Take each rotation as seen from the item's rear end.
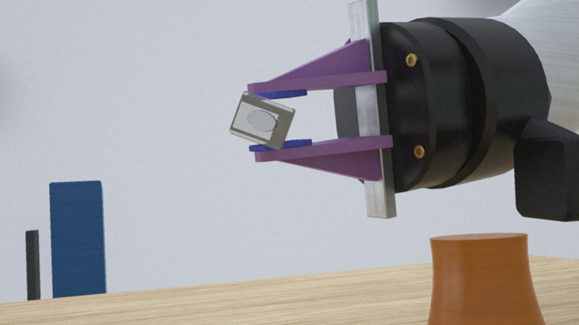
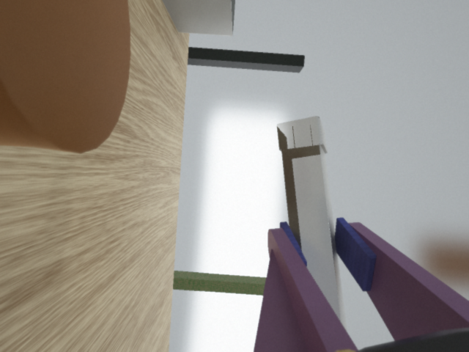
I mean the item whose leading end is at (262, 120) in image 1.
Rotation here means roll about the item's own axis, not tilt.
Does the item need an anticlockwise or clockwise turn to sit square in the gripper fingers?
Clockwise
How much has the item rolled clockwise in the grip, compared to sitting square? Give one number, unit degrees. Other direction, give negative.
-26.0
